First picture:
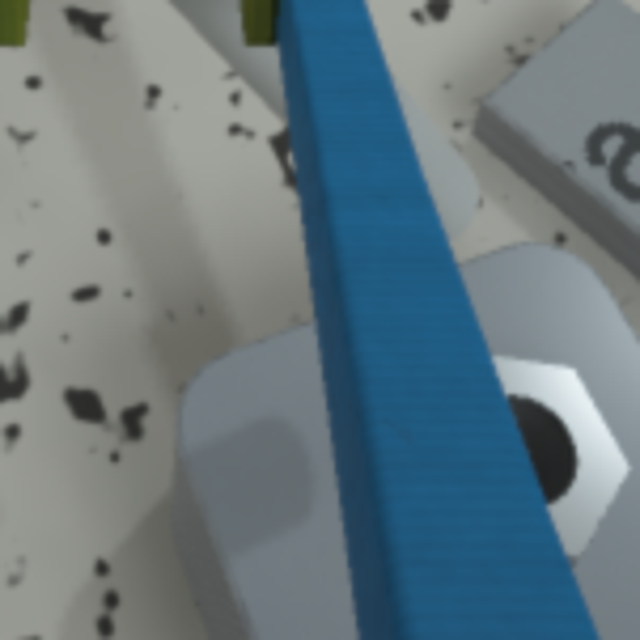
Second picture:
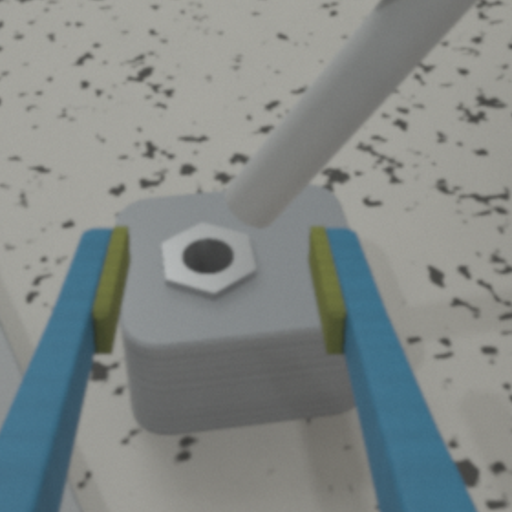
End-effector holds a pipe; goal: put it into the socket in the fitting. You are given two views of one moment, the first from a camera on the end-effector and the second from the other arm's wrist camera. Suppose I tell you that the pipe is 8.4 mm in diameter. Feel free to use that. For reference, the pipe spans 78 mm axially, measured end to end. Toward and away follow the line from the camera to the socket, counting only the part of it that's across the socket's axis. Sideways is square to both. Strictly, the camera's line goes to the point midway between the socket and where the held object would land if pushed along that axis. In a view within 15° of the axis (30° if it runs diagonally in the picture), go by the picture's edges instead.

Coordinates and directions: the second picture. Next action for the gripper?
Swing the pipe's top 30° left and 9° away from the camera, pivoting on its tip. Shift the pipe 6.8 mm left and 12.8 mm away from the camera. Then push it straight in.
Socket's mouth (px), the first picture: (522, 449)
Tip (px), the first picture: (428, 200)
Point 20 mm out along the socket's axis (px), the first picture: (570, 348)
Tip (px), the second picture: (250, 204)
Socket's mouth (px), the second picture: (207, 255)
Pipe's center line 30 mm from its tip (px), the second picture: (374, 61)
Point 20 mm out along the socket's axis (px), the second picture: (204, 163)
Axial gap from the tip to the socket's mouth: 22.3 mm
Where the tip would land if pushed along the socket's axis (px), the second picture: (249, 310)
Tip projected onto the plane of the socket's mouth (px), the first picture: (394, 322)
